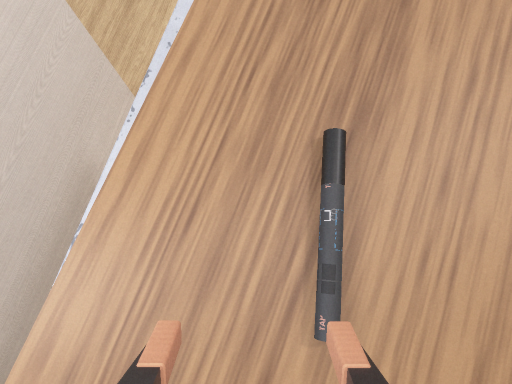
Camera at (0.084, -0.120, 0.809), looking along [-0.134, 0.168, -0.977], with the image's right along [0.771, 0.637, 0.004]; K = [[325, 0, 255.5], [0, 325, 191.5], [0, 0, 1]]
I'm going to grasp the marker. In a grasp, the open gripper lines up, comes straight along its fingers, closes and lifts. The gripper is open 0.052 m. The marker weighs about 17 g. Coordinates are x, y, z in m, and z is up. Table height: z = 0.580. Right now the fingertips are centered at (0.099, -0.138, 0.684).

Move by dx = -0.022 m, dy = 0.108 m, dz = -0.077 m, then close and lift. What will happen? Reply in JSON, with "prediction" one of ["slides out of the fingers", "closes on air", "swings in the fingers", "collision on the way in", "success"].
{"prediction": "closes on air"}

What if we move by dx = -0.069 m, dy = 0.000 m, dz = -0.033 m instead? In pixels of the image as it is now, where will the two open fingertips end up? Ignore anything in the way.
(91, 222) and (198, 223)

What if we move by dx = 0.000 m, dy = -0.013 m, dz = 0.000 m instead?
(155, 363) and (303, 364)
